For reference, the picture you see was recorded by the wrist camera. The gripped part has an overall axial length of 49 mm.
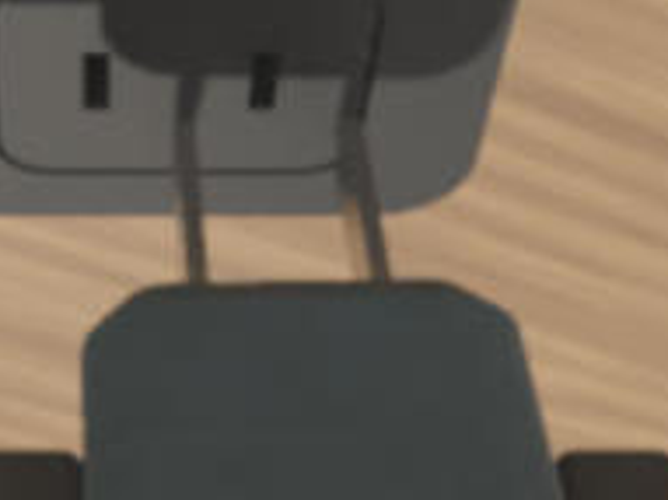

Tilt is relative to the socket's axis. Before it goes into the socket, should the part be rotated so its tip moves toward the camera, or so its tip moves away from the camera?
It should be rotated so its tip moves away from the camera.
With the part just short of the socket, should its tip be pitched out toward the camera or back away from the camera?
Back away from the camera
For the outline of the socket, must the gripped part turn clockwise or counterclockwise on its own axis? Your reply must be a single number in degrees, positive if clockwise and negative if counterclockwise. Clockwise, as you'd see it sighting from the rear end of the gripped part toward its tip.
0
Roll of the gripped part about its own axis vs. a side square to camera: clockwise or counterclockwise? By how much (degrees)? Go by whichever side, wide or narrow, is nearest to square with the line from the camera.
Clockwise, 9°
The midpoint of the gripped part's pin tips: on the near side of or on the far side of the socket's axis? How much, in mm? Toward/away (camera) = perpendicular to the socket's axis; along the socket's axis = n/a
Far side, 6.1 mm
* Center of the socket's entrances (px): [180, 81]
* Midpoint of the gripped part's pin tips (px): [264, 140]
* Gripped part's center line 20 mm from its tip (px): [298, 399]
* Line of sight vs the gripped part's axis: 56°
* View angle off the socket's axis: 52°
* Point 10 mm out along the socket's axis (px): [187, 197]
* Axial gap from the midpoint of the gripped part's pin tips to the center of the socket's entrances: 1.4 mm
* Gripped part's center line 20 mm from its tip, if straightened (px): [294, 395]
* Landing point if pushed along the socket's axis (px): [263, 125]
